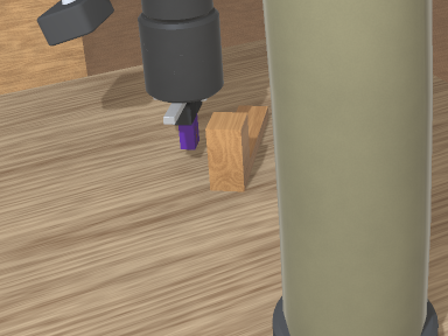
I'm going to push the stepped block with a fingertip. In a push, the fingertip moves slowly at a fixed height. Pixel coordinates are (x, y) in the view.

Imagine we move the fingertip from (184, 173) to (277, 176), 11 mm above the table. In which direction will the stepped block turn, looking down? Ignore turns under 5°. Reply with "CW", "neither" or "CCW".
CCW
